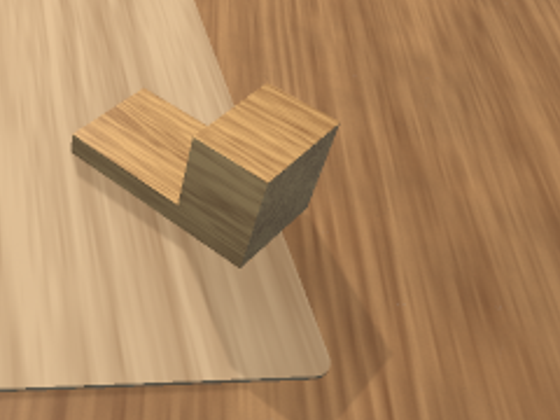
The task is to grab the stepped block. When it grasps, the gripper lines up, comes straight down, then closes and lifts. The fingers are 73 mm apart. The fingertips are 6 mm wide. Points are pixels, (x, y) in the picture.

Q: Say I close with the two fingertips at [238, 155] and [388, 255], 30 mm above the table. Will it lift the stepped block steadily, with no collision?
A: No
